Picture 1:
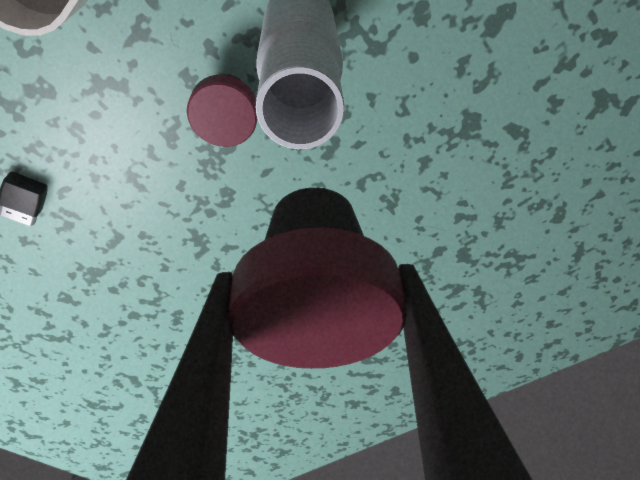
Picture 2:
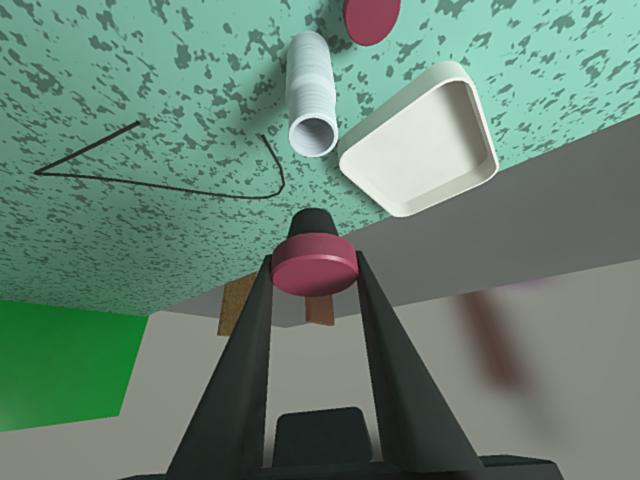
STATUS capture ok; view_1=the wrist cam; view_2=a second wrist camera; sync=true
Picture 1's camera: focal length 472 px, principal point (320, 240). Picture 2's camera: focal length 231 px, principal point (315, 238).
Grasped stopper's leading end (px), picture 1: (313, 218)
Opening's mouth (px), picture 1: (300, 110)
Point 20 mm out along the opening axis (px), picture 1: (300, 140)
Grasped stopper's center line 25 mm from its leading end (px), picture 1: (317, 307)
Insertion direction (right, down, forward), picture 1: [-0.04, -0.65, 0.76]
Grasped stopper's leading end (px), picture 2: (312, 221)
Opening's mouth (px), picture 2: (313, 137)
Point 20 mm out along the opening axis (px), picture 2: (314, 161)
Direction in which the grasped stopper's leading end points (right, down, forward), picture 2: [-0.04, -0.80, 0.60]
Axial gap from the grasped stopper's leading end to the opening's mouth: 59 mm
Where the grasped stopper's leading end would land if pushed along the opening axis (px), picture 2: (308, 138)
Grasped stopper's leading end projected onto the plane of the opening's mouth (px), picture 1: (308, 108)
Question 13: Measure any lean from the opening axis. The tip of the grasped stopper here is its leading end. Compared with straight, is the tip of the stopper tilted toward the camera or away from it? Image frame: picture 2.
The tip is tilted 7° away from the camera.
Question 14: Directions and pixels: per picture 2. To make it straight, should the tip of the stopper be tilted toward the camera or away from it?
The tip should be tilted 7° toward the camera.
